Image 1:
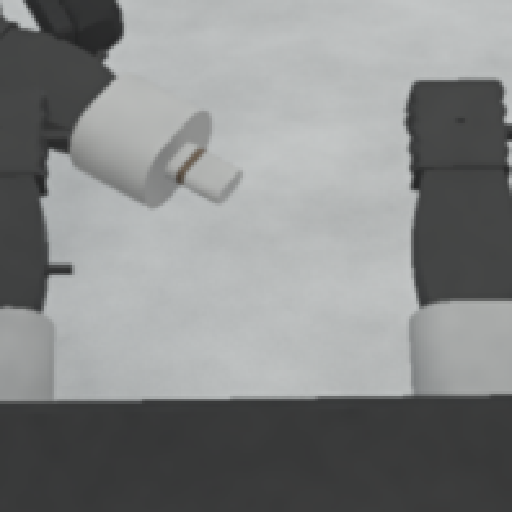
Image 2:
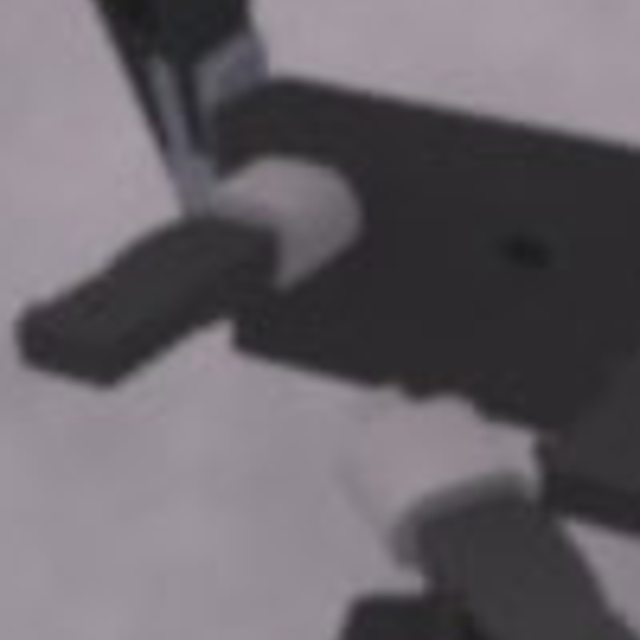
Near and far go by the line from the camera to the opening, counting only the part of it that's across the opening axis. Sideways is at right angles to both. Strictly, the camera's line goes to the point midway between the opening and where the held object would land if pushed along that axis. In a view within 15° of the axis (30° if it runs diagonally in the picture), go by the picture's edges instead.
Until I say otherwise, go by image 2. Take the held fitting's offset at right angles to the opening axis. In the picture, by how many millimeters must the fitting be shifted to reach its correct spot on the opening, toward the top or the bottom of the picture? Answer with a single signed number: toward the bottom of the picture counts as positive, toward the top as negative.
-1.8 mm
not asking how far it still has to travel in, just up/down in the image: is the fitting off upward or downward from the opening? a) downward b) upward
a
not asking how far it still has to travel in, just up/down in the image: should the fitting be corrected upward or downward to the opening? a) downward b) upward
b
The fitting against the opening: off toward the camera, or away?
away
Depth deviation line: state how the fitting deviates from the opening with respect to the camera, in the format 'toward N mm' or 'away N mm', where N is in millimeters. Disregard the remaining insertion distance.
away 2.1 mm
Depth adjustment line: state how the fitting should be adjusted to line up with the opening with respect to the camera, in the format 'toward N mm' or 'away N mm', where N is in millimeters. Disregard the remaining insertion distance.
toward 2.1 mm
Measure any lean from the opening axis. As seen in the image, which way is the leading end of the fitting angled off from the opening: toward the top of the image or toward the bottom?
top
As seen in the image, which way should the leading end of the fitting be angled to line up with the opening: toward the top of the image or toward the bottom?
bottom
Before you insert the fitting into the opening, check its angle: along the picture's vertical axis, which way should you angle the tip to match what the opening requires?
Down
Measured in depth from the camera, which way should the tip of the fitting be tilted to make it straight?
Toward the camera
